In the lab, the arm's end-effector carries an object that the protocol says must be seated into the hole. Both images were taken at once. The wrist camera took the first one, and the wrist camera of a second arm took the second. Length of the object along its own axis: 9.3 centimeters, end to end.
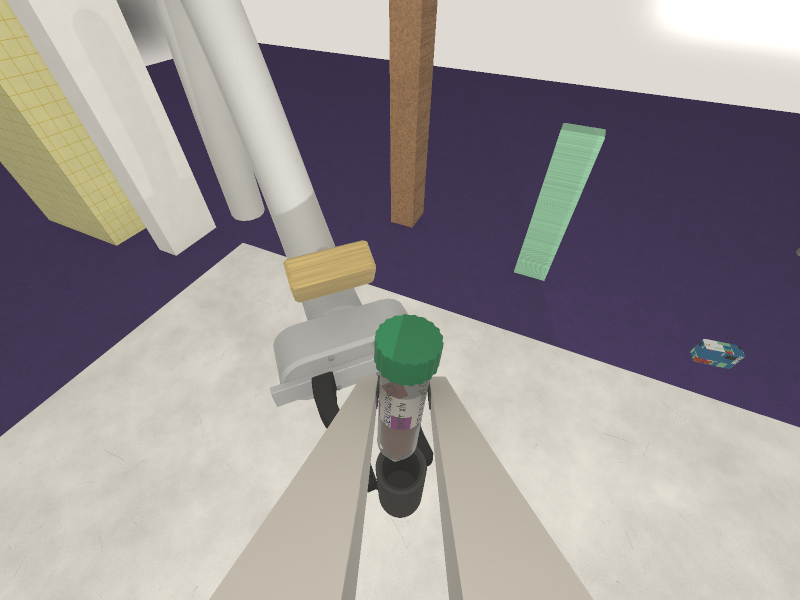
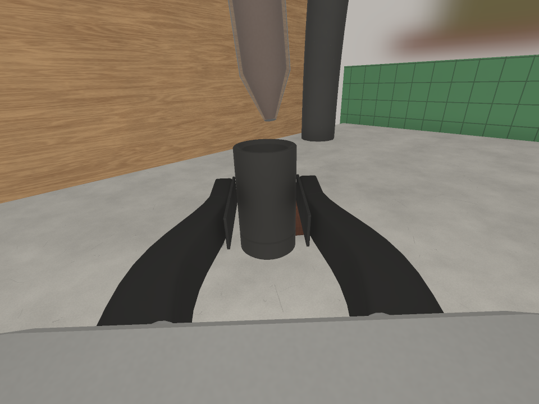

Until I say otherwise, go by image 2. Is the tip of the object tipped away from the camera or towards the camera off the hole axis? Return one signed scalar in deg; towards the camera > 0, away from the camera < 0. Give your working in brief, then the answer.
If it were straight, the object would be seen about 82° from end-on
It's seen about 78° from end-on
Its upper end leans 82 - 78 = 4° towards the camera, so its tip points away from the camera
Final answer: -4

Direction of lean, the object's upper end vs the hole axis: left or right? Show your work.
Tip at x=270, y=120
30 mm back along its center line: x=260, y=36
If it were straight, that would be at x=268, y=36
The difference has a component of 7.1 px left
At about 2.7 px/mm, that's 7.1 / 2.7 = 2.6 mm
Its upper end leans asin(2.6 / 30) = 5° that way, so its tip points right
Final answer: Left

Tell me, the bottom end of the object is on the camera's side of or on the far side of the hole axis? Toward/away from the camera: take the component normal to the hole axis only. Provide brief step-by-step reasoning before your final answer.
Image 2: tip at x=270, y=120, hole at x=264, y=145
Image 1: tip at x=395, y=456, hole at x=401, y=466
Let g be the gap along the axis, d the offset away from image 2's camera, and s the offset to the right in image 2
s ≈ 2.7 mm
In image 2 it looks 10.3 mm out along the axis: 0.98 g + 0.22 d = 10.3
In image 1 it looks 4.4 mm out along the axis: 0.31 g - 0.87 d - 0.39 s = 4.4
Solving: g = 11.0 mm, d = -2.3 mm
Final answer: Camera's side

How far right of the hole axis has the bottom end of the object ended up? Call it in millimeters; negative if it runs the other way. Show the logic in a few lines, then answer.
Tip at x=270, y=120, hole at x=264, y=145
Gap along the axis ≈ 11.1 mm
Pushed straight in, it lands at x=270, y=146
Its miss has a component of 6.1 px right
Scale that way ≈ 2.26 px/mm
Offset = 6.1 / 2.26 = 2.7 mm
Final answer: +2.7
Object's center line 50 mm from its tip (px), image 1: x=401, y=404
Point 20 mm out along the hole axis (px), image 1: x=401, y=452
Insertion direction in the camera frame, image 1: [-0.01, 0.69, 0.73]
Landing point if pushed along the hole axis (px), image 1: x=395, y=464

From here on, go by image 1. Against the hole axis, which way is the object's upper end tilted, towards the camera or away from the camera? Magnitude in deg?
Away, 6°
